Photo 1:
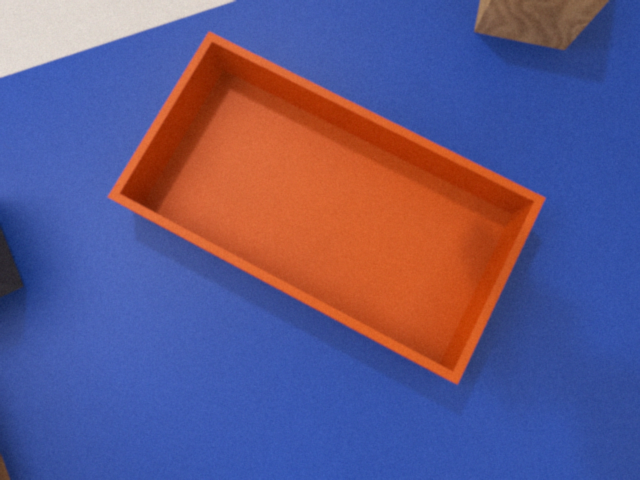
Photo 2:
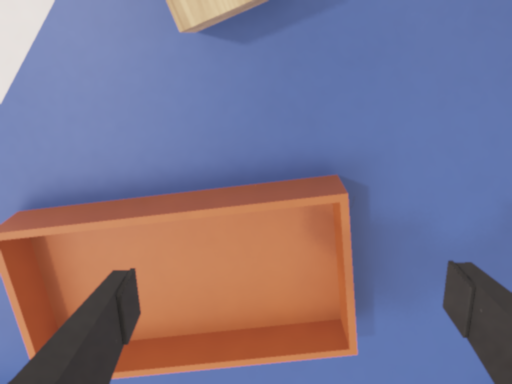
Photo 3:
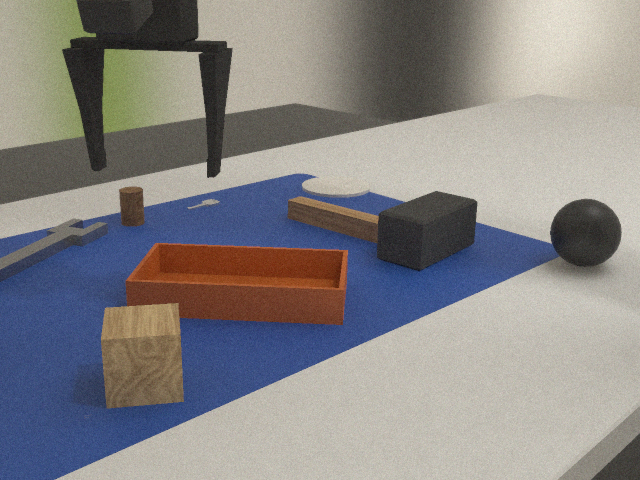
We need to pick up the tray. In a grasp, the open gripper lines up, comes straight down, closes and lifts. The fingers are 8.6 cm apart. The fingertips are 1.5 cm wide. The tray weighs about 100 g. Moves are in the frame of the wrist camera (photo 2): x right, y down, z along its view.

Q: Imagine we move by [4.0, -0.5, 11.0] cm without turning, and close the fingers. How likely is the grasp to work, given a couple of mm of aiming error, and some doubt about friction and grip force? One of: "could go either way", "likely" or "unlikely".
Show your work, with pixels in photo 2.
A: Open fingertips: [269, 235] and [434, 231]
Their height above the table: 2.1 cm
Way in: clear.
The fingers overlap it by 1.0 cm from their tips.
Width at the pads: 0.4 cm
Once gripped, the pads press on it head-on.
Weight: about 100 g
Center of mass: [187, 277], 9.0 cm horizontally from the middle of where it's gripped
The pads can hold that.
Answer: likely

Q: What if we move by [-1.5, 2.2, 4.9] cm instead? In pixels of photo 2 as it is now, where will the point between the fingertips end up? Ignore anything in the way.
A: [243, 317]

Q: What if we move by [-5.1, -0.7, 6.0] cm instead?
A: [156, 239]

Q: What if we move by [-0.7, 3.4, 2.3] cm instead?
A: [265, 374]

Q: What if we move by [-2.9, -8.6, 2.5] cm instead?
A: [199, 14]

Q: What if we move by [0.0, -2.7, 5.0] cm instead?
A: [281, 191]

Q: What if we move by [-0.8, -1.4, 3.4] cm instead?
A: [260, 226]

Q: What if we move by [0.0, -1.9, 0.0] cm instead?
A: [291, 218]

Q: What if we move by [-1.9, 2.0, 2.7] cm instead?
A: [227, 328]
